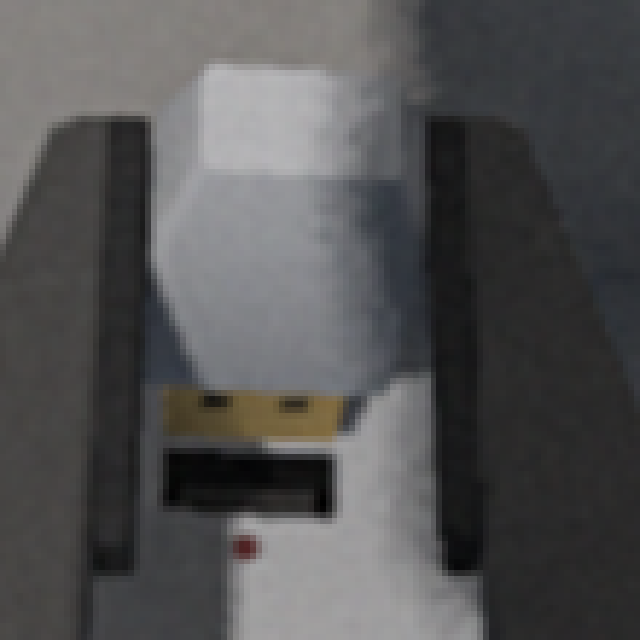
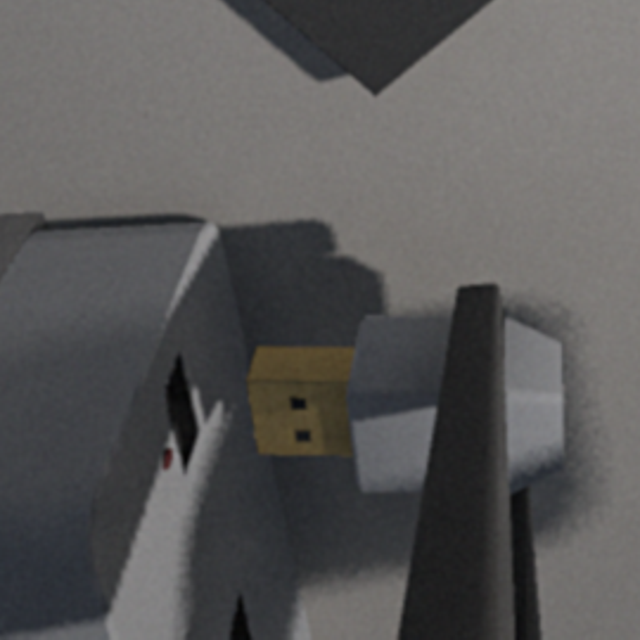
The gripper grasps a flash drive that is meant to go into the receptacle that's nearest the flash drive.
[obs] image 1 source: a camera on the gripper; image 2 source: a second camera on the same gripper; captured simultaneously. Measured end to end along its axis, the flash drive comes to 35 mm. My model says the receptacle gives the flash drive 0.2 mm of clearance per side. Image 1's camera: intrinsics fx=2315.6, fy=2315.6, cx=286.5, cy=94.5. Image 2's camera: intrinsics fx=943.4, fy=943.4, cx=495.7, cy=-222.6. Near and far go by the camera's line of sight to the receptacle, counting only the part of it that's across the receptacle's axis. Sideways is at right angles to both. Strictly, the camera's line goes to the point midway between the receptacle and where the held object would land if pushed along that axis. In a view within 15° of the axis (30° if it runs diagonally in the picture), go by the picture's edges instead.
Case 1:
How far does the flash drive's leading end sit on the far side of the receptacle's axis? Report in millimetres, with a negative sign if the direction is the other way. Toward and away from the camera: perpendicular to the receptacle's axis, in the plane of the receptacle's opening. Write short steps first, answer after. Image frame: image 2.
Image 2: tip at (256, 400), receptacle at (181, 412)
Image 1: tip at (248, 412), receptacle at (248, 482)
Let g be the gap along the axis, d the offset away from image 2's camera, and s the offset downward in image 2
s ≈ -0.9 mm
In image 2 it looks 8.2 mm out along the axis: 0.94 g + 0.34 d = 8.2
In image 1 it looks -0.3 mm across the axis (right is positive): 0.77 d + 0.63 s = -0.3
Solving: g = 8.6 mm, d = 0.3 mm
Answer: +0.3
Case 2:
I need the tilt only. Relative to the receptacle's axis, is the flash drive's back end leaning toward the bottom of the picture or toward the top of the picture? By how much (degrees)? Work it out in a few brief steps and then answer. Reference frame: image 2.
Tip at (256, 400)
30 mm back along its center line: (514, 404)
If it were straight, that would be at (514, 389)
The difference has a component of 15.1 px toward the bottom of the picture
At about 10.44 px/mm, that's 15.1 / 10.44 = 1.4 mm
Its back end leans asin(1.4 / 30) = 3° that way, so its tip points toward the top of the picture
Answer: 3° down
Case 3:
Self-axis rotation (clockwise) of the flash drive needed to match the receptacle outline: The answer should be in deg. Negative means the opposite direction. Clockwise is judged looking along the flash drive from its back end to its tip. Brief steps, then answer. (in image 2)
Across its tip, its midline runs from (251, 419) to (261, 381)
Matched to the receptacle, that would run from (251, 418) to (261, 382)
So it's rolled about 2° counterclockwise
Answer: +2
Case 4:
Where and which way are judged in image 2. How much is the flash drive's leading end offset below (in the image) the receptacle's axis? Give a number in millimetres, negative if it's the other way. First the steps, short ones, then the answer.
Tip at (256, 400), receptacle at (181, 412)
Gap along the axis ≈ 8.6 mm
Pushed straight in, it lands at (184, 403)
Its miss has a component of 9.6 px toward the top of the picture
Scale that way ≈ 10.43 px/mm
Offset = 9.6 / 10.43 = 0.9 mm
Answer: -0.9
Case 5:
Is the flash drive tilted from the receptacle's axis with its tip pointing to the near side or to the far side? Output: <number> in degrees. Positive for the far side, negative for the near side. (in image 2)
-2
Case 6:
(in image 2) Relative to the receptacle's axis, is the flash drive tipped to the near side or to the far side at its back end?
Far side
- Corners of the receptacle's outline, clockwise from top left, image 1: (164, 447), (335, 455), (334, 517), (159, 509)
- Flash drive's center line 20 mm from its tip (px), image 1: (276, 262)
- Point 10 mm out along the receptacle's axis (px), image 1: (252, 414)
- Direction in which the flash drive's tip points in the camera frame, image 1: [-0.10, 0.58, 0.81]
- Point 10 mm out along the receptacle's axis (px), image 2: (267, 409)
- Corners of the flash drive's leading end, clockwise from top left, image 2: (255, 344), (267, 417), (257, 455), (244, 381)
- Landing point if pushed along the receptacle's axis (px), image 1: (245, 469)
